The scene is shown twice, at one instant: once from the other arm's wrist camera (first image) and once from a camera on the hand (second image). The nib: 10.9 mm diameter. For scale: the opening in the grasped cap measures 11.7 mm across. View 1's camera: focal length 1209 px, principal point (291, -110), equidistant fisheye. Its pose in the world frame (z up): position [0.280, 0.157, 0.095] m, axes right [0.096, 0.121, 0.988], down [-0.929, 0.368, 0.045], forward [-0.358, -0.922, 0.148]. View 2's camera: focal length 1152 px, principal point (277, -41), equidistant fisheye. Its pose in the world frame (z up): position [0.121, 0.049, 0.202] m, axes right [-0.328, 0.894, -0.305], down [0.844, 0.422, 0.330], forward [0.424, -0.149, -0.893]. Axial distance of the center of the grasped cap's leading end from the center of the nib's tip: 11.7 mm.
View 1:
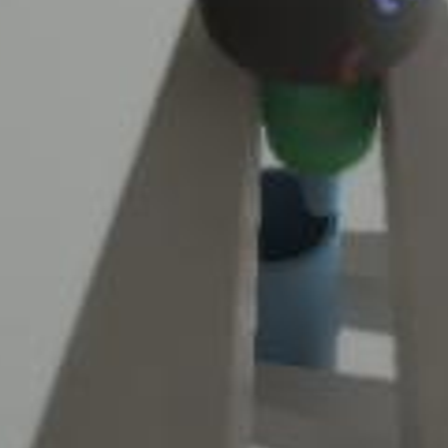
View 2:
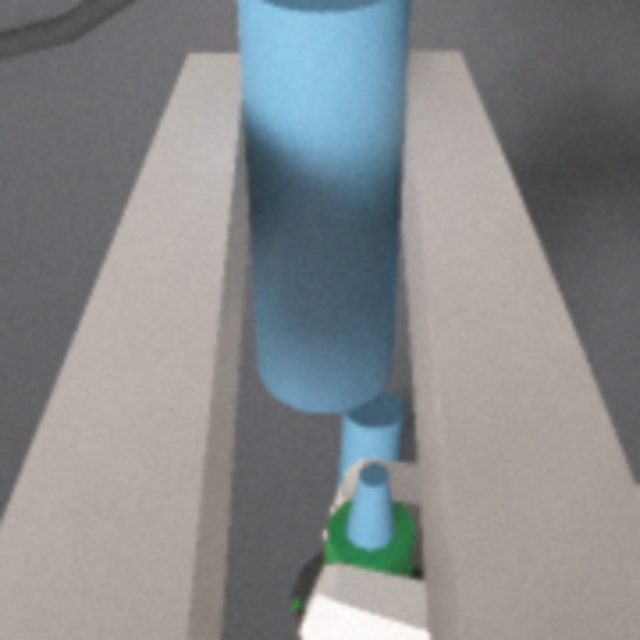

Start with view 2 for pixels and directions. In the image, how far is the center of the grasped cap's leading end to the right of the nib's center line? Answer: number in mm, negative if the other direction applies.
-5
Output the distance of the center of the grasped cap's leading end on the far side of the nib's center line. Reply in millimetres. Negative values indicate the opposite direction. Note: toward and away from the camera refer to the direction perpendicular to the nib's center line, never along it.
6
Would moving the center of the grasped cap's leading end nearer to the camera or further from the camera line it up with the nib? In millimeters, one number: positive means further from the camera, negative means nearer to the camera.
-6
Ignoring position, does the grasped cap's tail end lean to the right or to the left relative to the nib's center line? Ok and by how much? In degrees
0 degrees
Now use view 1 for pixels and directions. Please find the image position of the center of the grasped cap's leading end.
(274, 216)
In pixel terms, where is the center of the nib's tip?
(321, 201)
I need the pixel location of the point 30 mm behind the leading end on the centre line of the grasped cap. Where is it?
(283, 346)
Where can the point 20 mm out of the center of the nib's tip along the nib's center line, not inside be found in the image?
(323, 304)
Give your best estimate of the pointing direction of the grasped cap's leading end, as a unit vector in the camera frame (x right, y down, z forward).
[-0.03, -0.76, -0.65]
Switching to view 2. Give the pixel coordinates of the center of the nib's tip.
(373, 474)
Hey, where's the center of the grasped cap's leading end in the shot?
(325, 362)
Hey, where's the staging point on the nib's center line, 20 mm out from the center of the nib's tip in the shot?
(380, 354)
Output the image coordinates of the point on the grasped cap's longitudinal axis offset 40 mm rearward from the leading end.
(324, 40)
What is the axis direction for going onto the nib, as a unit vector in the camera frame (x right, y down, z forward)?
[0.03, 0.87, 0.49]
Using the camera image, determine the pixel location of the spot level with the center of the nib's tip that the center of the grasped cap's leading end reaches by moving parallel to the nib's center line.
(325, 430)
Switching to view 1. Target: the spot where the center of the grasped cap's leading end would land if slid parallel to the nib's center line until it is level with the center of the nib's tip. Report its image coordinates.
(269, 151)
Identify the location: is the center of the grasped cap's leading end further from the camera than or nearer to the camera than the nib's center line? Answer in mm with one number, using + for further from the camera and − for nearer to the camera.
6
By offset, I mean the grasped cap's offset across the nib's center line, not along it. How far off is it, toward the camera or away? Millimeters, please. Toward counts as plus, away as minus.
-6 mm
